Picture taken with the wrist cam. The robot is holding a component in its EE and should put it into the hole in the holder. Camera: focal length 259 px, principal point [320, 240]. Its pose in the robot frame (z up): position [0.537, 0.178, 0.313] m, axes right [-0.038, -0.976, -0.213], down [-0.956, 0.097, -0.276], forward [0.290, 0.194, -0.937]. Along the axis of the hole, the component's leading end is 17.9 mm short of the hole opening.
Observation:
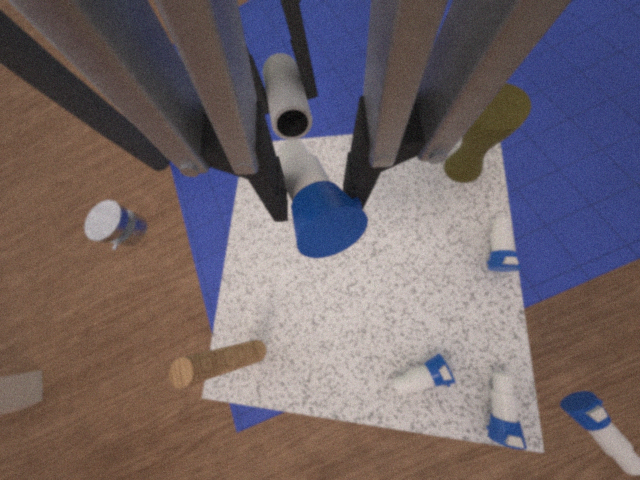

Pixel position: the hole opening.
[292, 124]

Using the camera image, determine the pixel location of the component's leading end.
[291, 153]

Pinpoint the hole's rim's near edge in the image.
[289, 110]

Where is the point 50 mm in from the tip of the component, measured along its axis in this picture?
[329, 226]

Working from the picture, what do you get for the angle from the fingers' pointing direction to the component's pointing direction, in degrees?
72°

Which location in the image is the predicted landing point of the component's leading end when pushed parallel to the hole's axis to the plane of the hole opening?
[286, 128]

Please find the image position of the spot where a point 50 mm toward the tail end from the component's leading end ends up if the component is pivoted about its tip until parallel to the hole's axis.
[310, 242]

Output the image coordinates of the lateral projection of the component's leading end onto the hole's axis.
[298, 149]

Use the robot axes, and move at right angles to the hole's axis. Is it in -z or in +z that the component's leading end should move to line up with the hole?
+z

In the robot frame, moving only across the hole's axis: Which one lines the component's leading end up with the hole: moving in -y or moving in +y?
-y

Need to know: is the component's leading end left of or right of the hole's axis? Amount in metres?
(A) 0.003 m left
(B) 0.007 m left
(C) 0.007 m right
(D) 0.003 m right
A

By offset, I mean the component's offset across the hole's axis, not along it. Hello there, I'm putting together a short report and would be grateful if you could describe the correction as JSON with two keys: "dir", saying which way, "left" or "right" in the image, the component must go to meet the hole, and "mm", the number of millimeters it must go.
{"dir": "right", "mm": 3}

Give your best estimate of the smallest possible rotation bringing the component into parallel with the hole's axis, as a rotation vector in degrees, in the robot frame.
[0, -7, -11]

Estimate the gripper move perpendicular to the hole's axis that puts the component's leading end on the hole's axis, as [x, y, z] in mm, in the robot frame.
[0.9, -3.6, 1.0]

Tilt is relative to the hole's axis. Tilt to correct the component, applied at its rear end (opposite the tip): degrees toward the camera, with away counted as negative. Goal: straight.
-9°

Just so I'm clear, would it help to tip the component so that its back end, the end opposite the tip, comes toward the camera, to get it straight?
No

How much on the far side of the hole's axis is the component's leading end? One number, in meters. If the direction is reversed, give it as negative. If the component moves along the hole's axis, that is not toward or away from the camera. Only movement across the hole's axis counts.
0.002

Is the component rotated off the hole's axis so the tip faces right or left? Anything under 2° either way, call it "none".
Left

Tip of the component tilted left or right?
Left
